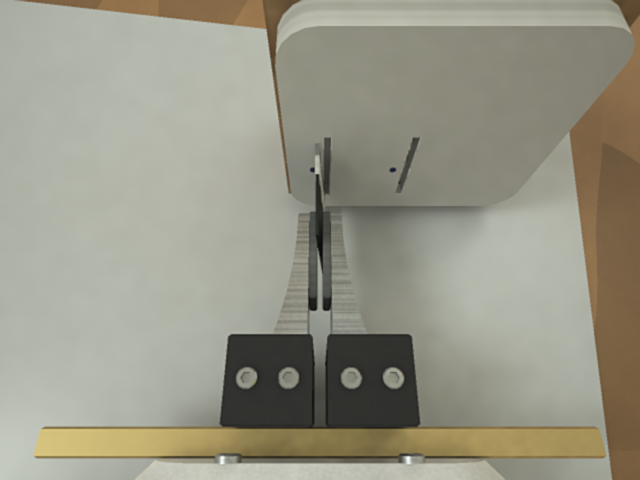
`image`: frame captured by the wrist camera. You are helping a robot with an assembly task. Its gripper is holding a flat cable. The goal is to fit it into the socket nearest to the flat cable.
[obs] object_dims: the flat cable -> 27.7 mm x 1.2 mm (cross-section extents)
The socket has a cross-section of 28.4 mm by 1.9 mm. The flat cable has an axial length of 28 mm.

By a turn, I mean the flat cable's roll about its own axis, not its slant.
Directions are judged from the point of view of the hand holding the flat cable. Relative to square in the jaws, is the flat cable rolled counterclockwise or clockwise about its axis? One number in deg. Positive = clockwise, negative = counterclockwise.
-4
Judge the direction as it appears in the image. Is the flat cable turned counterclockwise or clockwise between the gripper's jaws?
counterclockwise
